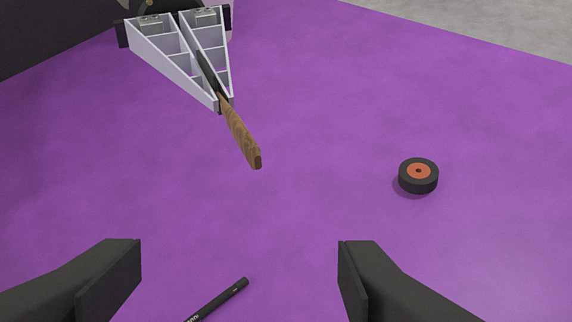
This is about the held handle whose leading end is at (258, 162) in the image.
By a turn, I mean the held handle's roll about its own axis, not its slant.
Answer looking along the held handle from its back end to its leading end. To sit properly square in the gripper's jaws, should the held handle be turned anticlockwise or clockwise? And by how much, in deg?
anticlockwise, 4.4°
